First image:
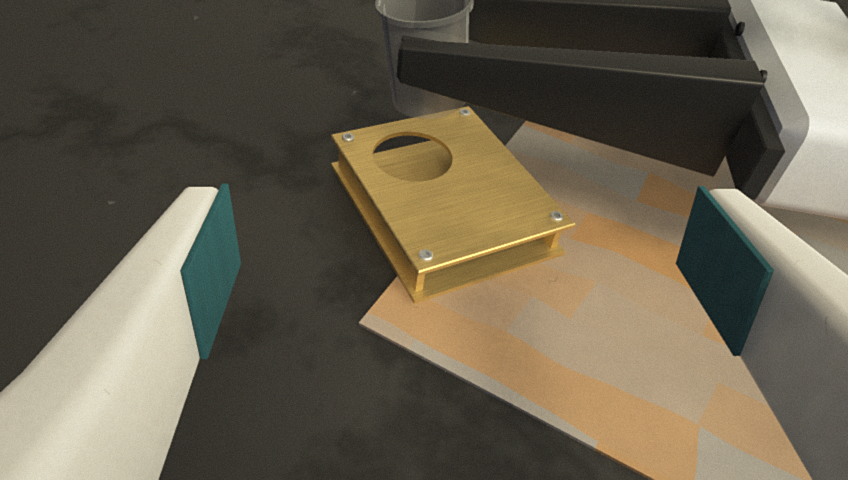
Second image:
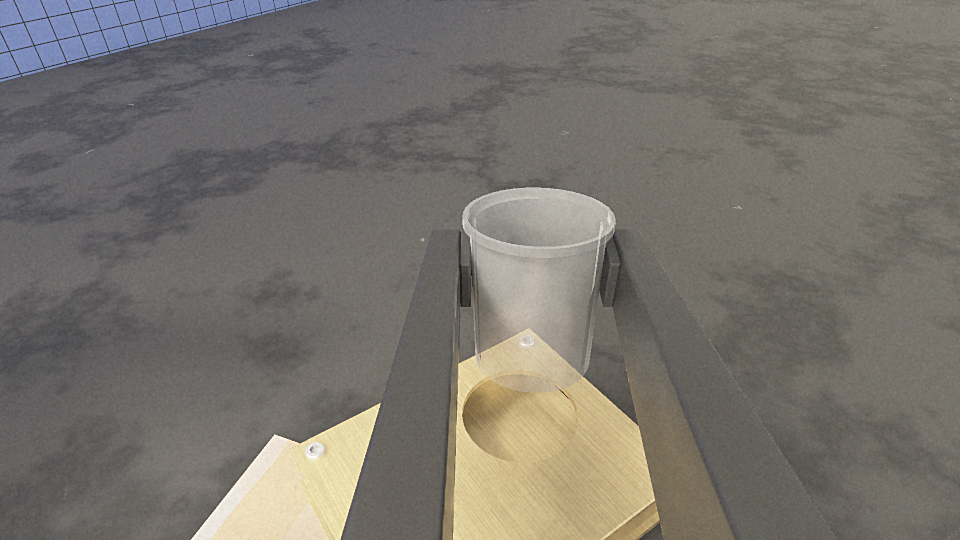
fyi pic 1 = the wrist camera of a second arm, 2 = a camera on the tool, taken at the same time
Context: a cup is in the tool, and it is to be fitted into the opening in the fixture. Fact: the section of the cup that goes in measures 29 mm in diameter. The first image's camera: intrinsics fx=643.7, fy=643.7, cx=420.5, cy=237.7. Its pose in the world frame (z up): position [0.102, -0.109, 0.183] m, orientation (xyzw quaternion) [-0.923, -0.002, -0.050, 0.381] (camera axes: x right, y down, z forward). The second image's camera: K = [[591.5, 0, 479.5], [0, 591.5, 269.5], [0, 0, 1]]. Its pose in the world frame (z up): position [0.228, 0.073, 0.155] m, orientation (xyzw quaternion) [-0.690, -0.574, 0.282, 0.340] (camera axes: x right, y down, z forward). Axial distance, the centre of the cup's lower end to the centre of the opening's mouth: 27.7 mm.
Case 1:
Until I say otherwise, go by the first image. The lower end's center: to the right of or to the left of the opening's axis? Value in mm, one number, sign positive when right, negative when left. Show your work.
Lower end at [429, 97], opening at [412, 155]
Gap along the axis ≈ 27.7 mm
Pushed straight in, it lands at [422, 154]
Its miss has a component of 9.9 px right
Scale that way ≈ 2.4 px/mm
Offset = 9.9 / 2.4 = 4.1 mm
So: 4.1
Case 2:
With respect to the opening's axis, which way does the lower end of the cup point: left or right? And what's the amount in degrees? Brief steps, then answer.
Lower end at [429, 97]
30 mm back along its center line: [425, 24]
If it were straight, that would be at [438, 25]
The difference has a component of 12.8 px left
At about 2.82 px/mm, that's 12.8 / 2.82 = 4.5 mm
Its upper end leans asin(4.5 / 30) = 9° that way, so its lower end points right
So: Right, 9°
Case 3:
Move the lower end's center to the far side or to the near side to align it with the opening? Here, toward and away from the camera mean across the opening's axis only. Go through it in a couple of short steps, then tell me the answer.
The first image: lower end at [429, 97], opening at [412, 155]
The second image: lower end at [532, 355], opening at [519, 412]
Let g be the gap along the axis, d the offset away from the first image's camera, and s the offset to the right in the first image
s ≈ 4.1 mm
In the first image it looks 22.8 mm out along the axis: 0.79 g + 0.61 d - 0.01 s = 22.8
In the second image it looks 2.1 mm across the axis (right is positive): 0.98 d + 0.18 s = 2.1
Solving: g = 27.8 mm, d = 1.4 mm
So: Near side
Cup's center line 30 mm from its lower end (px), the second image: [536, 250]
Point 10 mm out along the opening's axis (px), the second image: [521, 389]
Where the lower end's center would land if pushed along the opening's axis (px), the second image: [526, 423]
